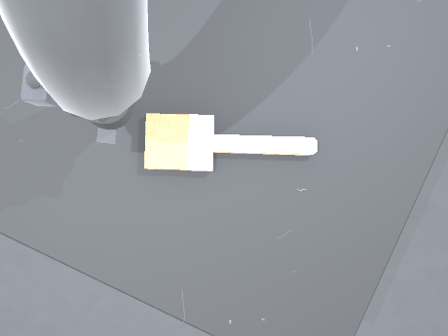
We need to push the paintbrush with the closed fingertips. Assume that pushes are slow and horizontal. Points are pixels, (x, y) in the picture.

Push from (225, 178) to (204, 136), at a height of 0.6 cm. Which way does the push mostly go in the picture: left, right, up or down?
up

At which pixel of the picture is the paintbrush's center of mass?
(209, 143)

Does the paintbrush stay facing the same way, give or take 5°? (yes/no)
yes
